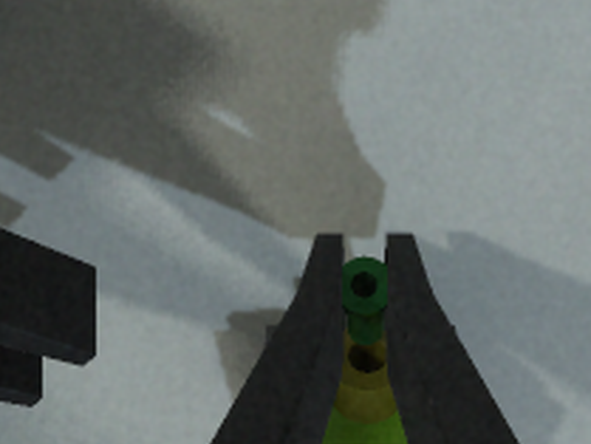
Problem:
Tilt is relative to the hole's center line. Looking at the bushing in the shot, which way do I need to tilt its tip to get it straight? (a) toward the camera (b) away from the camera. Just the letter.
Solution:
a
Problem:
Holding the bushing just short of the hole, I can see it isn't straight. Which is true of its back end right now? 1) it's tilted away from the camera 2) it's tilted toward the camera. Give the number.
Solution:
2
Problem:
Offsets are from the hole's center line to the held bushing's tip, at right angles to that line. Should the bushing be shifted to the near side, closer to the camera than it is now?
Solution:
Yes
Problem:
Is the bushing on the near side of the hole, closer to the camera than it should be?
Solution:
No
